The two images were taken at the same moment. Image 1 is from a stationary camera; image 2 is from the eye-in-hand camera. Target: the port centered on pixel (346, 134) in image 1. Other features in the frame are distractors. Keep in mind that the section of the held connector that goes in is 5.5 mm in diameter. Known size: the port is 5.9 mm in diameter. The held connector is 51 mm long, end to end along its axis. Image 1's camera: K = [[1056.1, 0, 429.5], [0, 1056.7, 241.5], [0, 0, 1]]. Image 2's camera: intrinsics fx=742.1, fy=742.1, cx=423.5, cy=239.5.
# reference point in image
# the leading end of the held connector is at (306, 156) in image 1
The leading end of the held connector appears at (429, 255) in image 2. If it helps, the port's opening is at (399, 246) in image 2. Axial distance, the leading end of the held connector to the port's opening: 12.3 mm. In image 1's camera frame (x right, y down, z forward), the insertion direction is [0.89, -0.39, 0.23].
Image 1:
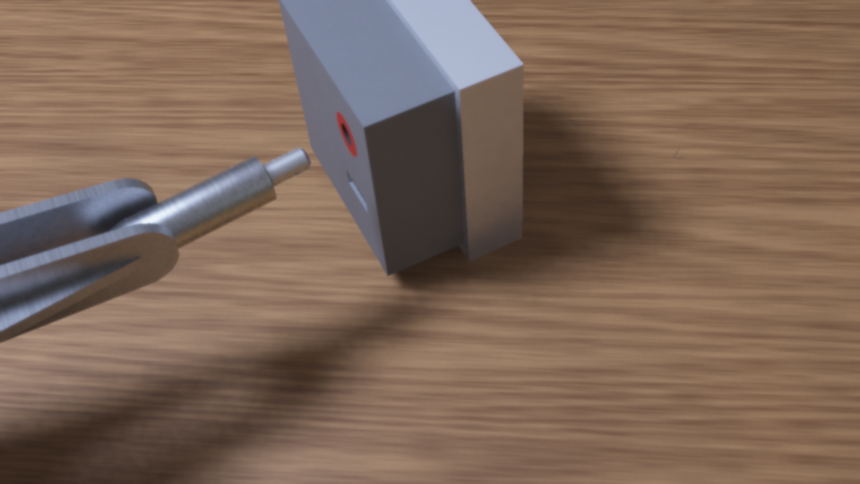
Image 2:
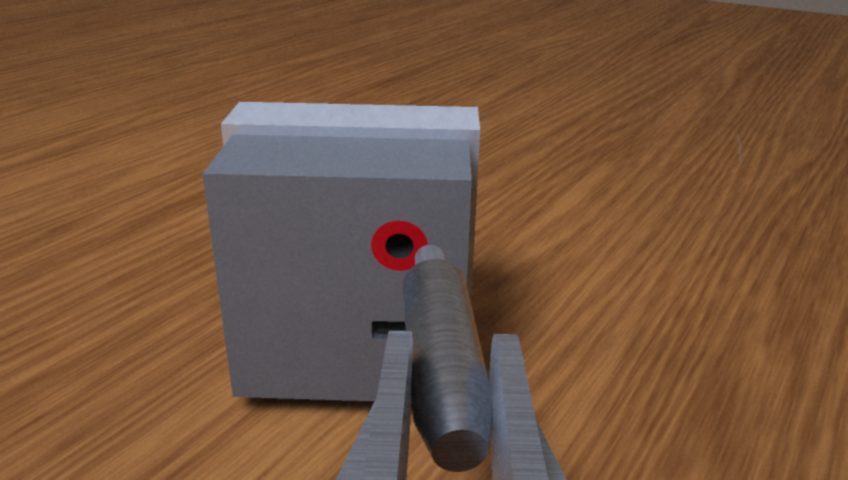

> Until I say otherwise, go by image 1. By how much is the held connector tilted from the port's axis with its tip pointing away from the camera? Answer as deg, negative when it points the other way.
4
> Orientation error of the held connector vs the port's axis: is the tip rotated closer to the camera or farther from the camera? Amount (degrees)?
4 degrees farther
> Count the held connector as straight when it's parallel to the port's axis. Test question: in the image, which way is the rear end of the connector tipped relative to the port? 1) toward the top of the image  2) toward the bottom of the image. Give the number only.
2
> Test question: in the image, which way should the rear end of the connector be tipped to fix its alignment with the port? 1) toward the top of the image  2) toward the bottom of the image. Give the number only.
1
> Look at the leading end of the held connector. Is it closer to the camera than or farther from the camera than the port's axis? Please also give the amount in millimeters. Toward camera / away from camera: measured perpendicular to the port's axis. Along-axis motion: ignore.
7.8 mm closer
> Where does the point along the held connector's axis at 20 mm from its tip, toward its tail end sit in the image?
(229, 195)
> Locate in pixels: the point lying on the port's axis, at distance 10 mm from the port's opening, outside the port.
(308, 149)
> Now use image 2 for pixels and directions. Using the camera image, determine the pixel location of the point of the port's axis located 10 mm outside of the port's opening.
(396, 270)
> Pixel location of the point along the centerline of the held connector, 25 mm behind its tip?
(441, 333)
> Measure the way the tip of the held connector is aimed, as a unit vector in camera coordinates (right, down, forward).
[-0.07, -0.47, 0.88]
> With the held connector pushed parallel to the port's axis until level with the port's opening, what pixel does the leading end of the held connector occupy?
(430, 226)
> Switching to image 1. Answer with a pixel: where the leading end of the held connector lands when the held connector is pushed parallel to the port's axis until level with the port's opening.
(355, 137)
